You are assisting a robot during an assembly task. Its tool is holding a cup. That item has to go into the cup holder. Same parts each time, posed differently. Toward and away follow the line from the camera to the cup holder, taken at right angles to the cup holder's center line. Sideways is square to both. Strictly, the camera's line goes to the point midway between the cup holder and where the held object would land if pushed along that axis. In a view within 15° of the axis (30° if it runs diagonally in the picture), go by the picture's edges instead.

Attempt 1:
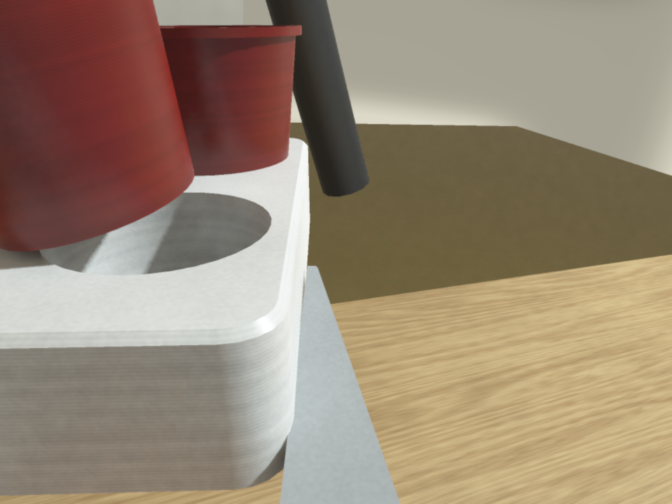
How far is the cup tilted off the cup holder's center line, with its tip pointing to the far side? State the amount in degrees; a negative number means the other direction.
0.4

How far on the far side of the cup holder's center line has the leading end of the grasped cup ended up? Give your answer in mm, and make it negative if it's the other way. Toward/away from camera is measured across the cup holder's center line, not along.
5
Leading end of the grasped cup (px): (98, 200)
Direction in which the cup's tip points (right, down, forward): [0.19, 0.86, 0.48]

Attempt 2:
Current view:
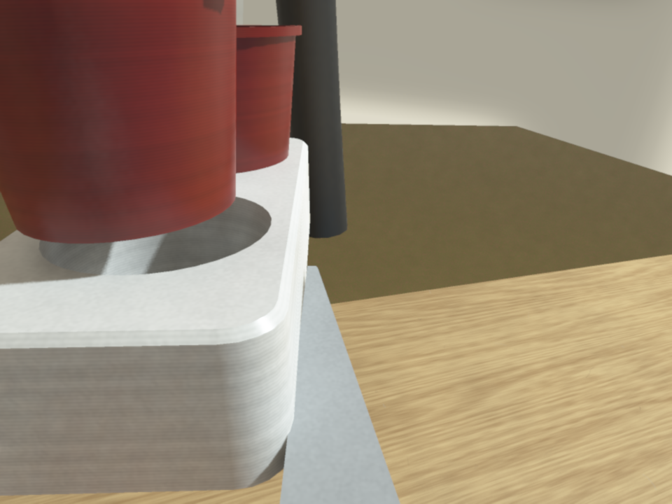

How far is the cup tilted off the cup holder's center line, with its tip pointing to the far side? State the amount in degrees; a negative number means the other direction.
-0.5

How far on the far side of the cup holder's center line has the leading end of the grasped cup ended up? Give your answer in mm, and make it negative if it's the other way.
-2
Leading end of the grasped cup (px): (131, 203)
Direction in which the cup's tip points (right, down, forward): [0.02, 0.91, 0.41]

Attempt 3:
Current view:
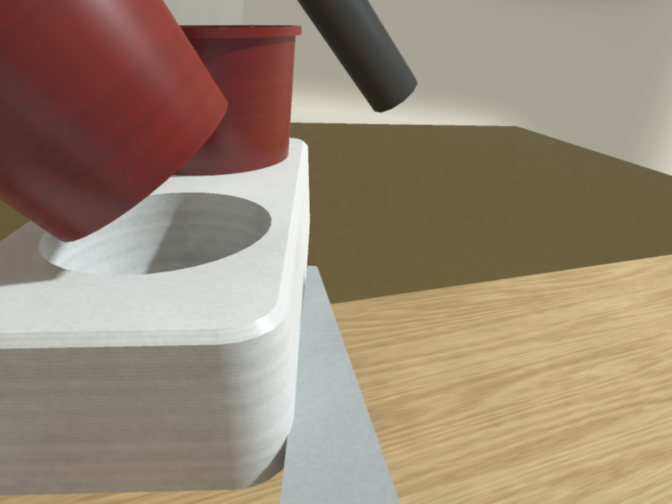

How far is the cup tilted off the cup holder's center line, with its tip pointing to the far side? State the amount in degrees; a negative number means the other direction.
0.5

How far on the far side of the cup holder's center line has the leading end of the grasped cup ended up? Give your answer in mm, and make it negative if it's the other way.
-3
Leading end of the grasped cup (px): (143, 164)
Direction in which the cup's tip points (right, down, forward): [0.52, 0.67, 0.53]

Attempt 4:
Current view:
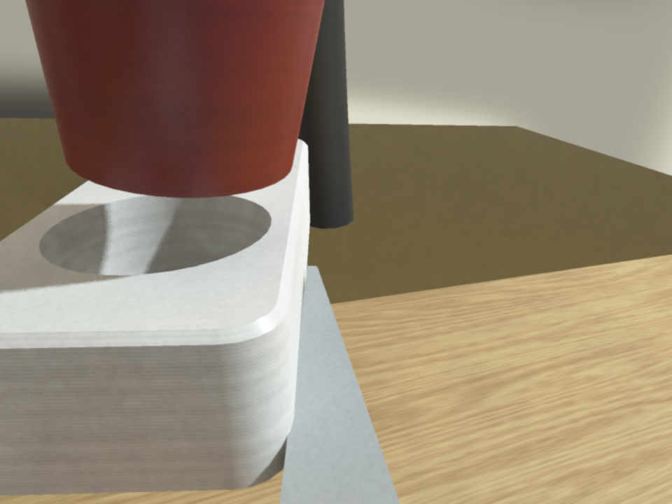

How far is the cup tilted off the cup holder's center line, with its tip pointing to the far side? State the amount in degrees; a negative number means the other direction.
6.2

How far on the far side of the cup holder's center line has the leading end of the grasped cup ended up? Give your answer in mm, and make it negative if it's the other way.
-6
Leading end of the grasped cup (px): (185, 155)
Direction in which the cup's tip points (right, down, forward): [-0.12, 0.87, 0.47]

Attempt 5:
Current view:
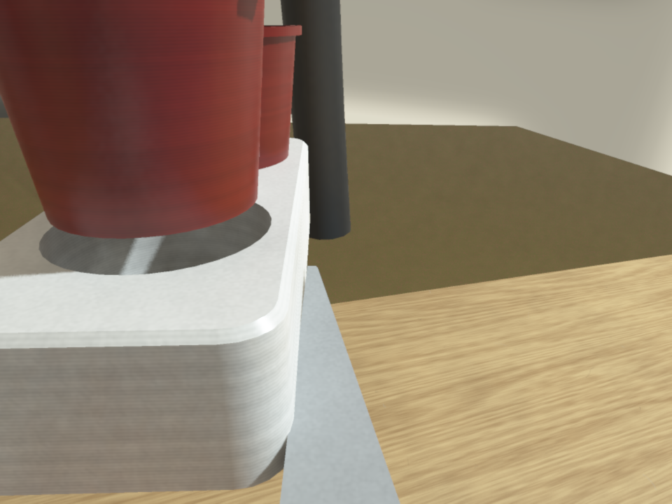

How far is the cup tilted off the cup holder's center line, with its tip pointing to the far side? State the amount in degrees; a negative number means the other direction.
0.0

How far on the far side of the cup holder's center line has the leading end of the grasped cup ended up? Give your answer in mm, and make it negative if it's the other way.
0
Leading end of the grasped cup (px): (158, 200)
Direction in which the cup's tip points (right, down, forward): [0.00, 0.91, 0.41]

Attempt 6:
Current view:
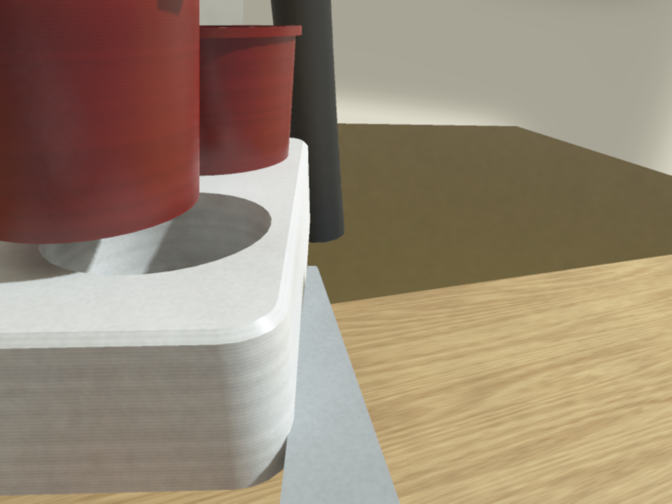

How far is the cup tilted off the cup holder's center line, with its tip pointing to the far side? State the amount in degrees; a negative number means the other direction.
1.0
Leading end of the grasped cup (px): (93, 201)
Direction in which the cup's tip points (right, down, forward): [-0.01, 0.91, 0.42]

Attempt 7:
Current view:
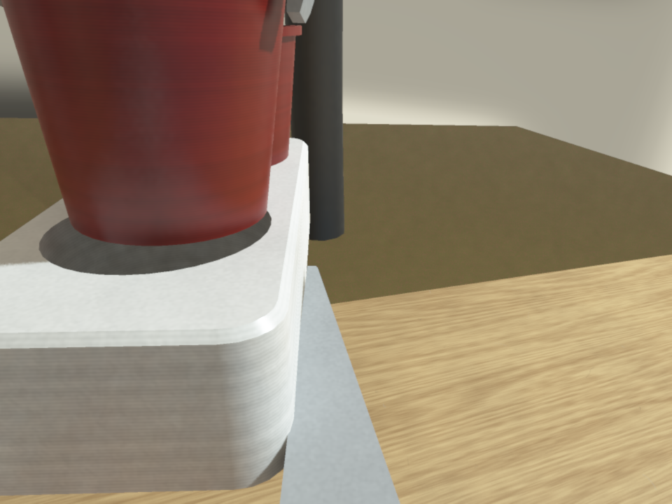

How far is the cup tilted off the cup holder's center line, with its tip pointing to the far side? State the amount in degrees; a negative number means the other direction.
0.9

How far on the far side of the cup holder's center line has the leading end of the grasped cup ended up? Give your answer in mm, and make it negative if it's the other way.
4
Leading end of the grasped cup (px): (173, 208)
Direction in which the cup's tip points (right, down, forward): [-0.04, 0.91, 0.41]

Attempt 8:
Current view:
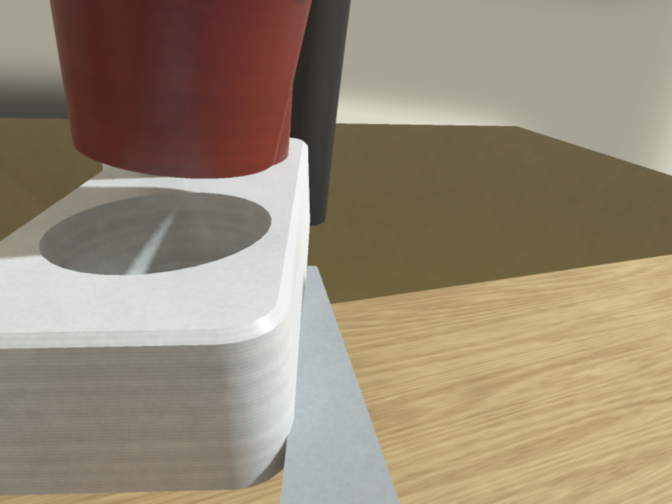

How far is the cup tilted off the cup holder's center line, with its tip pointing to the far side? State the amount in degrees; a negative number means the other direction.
3.9

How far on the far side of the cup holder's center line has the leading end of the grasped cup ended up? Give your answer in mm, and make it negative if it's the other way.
6
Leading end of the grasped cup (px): (179, 146)
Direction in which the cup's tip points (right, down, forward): [-0.17, 0.89, 0.41]
